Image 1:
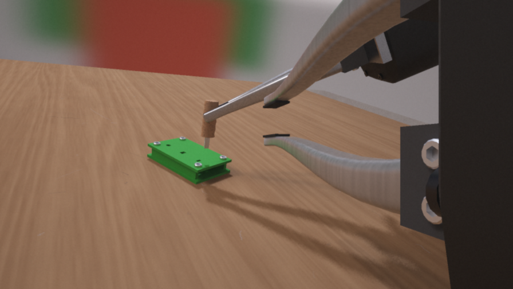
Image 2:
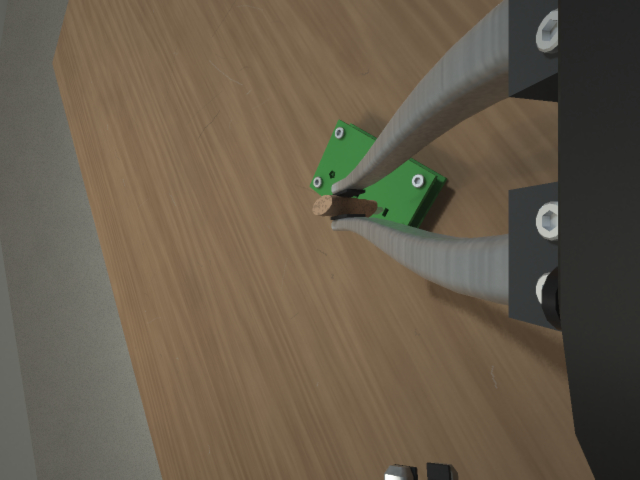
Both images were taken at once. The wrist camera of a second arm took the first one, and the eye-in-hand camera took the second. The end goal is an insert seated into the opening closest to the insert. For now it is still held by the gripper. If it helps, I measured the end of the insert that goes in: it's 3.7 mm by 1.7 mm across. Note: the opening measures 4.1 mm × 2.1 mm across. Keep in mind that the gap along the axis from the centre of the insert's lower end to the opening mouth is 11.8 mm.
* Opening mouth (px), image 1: (198, 160)
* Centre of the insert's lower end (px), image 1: (206, 148)
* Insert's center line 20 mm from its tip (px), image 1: (209, 124)
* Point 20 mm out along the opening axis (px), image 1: (201, 137)
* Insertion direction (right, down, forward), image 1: [-0.16, 0.93, 0.33]
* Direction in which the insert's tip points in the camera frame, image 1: [-0.16, 0.94, 0.31]
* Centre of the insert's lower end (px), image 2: (380, 210)
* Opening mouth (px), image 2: (385, 212)
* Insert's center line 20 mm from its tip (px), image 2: (352, 208)
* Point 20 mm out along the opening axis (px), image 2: (360, 211)
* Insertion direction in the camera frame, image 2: [0.67, -0.02, 0.74]
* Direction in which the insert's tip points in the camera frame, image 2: [0.67, 0.00, 0.74]
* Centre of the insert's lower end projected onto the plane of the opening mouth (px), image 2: (394, 211)
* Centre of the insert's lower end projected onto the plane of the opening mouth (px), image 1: (204, 161)
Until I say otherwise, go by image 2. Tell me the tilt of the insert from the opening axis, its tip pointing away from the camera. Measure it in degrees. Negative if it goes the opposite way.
0
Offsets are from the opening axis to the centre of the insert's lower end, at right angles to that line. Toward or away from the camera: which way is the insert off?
Toward the camera
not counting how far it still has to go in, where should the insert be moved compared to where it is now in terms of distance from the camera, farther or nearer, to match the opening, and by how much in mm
farther, 5 mm
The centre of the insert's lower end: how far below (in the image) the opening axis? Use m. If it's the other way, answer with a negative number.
-0.001
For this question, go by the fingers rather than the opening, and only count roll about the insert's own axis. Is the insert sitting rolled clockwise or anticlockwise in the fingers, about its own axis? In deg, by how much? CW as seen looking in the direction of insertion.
Hard to tell from this view: somewhere between 22 deg anticlockwise and 57 deg anticlockwise. A closer look or another angle would help.
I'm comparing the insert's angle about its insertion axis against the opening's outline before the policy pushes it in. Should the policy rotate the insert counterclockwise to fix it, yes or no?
Yes.
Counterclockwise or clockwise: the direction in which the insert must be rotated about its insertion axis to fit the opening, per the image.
counterclockwise
